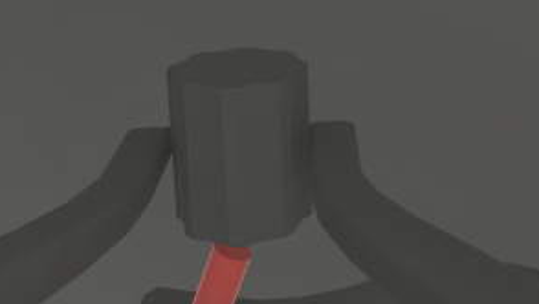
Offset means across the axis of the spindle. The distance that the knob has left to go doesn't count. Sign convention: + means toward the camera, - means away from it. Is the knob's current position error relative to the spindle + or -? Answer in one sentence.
The error is -.

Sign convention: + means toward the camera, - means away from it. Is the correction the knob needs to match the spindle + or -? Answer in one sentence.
The correction is +.

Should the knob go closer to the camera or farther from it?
Closer

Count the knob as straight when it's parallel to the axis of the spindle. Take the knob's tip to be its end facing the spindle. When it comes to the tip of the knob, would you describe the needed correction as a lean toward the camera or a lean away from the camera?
Toward

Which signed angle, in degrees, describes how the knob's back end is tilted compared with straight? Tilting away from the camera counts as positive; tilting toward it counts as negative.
-3°

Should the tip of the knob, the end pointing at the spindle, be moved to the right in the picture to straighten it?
No
